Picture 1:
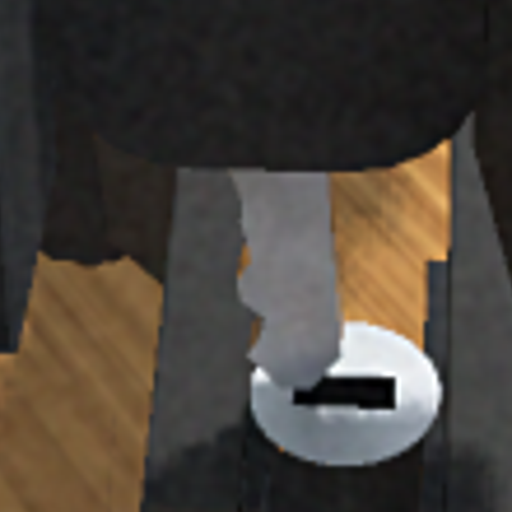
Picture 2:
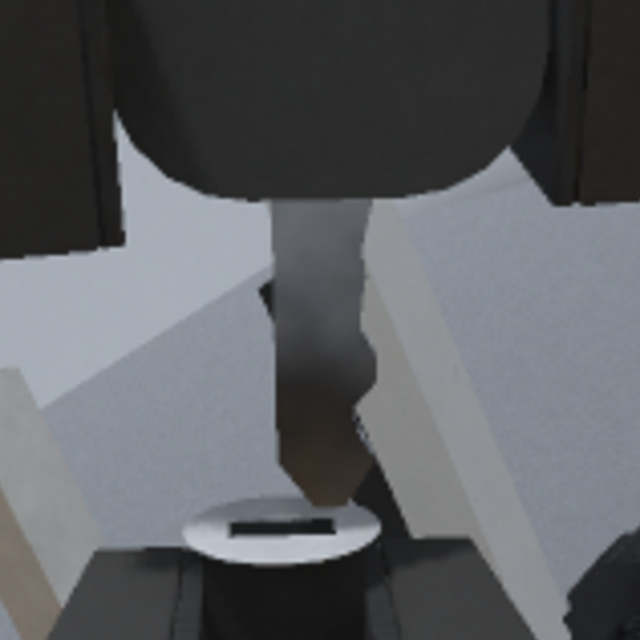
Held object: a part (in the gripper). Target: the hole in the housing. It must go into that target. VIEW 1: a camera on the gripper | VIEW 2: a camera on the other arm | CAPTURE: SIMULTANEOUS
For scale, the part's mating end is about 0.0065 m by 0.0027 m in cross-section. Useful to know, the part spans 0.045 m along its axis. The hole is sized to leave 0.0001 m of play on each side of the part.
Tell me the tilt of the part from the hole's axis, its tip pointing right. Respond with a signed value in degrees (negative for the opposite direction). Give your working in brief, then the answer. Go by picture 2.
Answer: Tip at [329, 500]
20 mm back along its center line: [325, 182]
If it were straight, that would be at [321, 183]
The difference has a component of 4.6 px right
At about 16.77 px/mm, that's 4.6 / 16.77 = 0.3 mm
Its back end leans asin(0.3 / 20) = 1° that way, so its tip points left
Final answer: -1
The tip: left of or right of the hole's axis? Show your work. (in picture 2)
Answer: Tip at [329, 500], hole at [281, 528]
Gap along the axis ≈ 1.7 mm
Pushed straight in, it lands at [330, 525]
Its miss has a component of 48.9 px right
Scale that way ≈ 15.75 px/mm
Offset = 48.9 / 15.75 = 3.1 mm
Final answer: Right
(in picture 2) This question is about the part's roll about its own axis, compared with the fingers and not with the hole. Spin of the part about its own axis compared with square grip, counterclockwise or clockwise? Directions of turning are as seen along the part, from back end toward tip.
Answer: Clockwise
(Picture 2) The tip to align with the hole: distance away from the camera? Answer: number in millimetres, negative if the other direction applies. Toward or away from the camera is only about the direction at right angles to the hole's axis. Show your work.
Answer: Picture 2: tip at [329, 500], hole at [281, 528]
Picture 1: tip at [296, 373], hole at [344, 391]
Let g be the gap along the axis, d the offset away from picture 2's camera, and s the offset to the right in picture 2
s ≈ 3.1 mm
In picture 2 it looks 1.6 mm out along the axis: 0.94 g + 0.35 d - 0.01 s = 1.6
In picture 1 it looks 1.2 mm out along the axis: 0.69 g - 0.71 d + 0.09 s = 1.2
Solving: g = 1.6 mm, d = 0.3 mm
Final answer: -0.3
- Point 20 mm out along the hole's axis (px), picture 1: [331, 153]
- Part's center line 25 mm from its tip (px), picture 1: [267, 75]
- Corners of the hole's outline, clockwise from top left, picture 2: [228, 522], [333, 518], [335, 534], [228, 538]
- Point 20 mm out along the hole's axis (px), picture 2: [269, 214]
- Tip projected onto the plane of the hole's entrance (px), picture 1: [297, 391]
